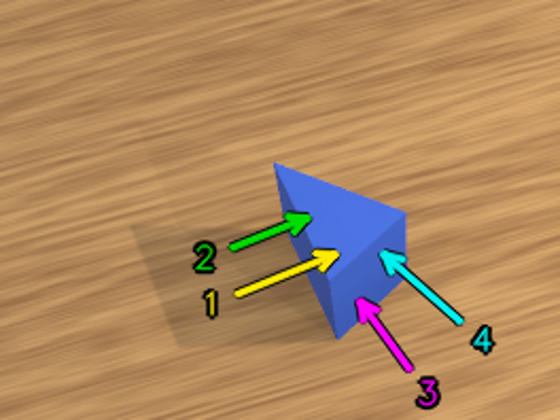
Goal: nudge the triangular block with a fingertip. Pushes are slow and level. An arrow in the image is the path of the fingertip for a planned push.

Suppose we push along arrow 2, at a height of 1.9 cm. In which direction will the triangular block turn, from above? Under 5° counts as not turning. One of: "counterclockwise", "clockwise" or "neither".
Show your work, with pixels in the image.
The push goes from (232, 247) to (306, 218).
In the image, it goes mostly right.
The center of mass is at (339, 251). Projected to the push's height, it's at (340, 255).
The push's line passes above the center of mass.
Pushing right, above the center of mass, turns it clockwise.
Answer: clockwise
